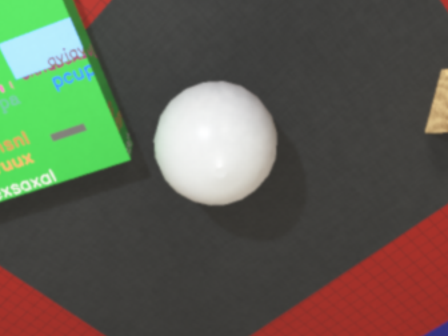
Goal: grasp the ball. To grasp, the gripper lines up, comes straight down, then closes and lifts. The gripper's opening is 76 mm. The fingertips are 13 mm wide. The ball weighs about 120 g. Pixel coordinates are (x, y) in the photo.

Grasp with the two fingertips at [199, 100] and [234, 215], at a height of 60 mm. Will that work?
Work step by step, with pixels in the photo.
Way in: clear.
The fingers overlap it by 13 mm from their tips.
They meet a corner or a slope.
That's too steep for friction to hold.
Answer: No.
